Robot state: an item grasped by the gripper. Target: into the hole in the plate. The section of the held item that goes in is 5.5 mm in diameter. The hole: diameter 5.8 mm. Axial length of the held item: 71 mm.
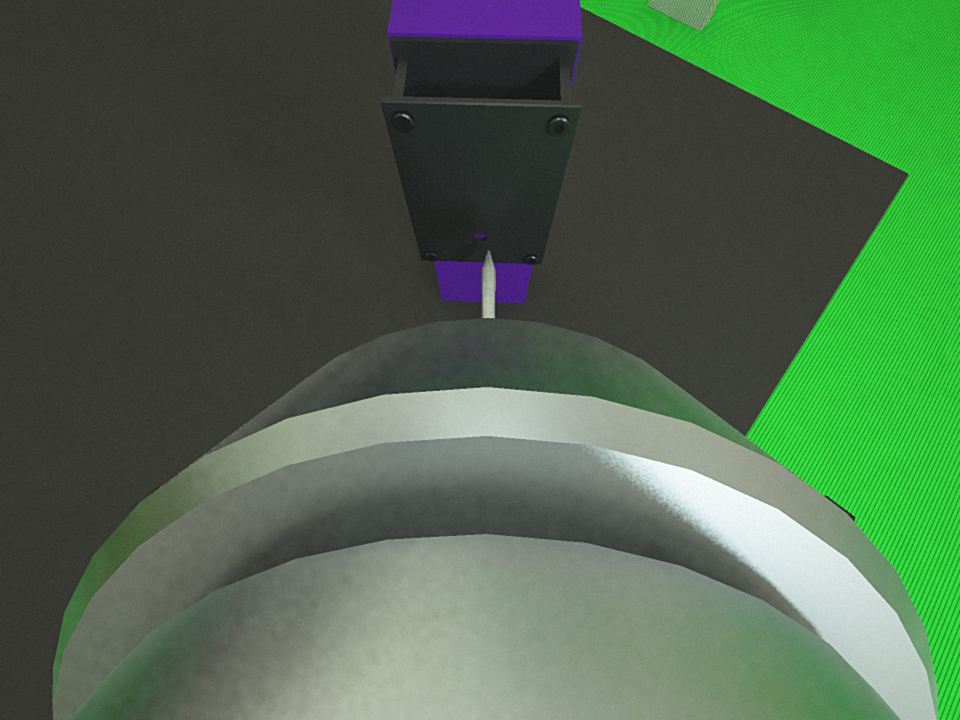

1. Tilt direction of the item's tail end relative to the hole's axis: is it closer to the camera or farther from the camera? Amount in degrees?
farther, 13°
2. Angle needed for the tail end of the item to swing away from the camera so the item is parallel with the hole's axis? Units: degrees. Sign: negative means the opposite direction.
-13
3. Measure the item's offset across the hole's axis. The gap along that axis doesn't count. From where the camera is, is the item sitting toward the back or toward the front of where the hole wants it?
front
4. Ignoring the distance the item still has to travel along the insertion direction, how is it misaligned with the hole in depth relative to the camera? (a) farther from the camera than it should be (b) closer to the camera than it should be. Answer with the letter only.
b
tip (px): [488, 250]
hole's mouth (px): [480, 237]
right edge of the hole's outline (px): [486, 237]
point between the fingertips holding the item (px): [487, 361]
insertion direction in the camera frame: [0.04, -0.94, 0.33]
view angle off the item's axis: 69°
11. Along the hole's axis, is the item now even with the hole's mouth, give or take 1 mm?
no
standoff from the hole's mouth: 8.2 mm
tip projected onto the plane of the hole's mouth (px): [489, 233]
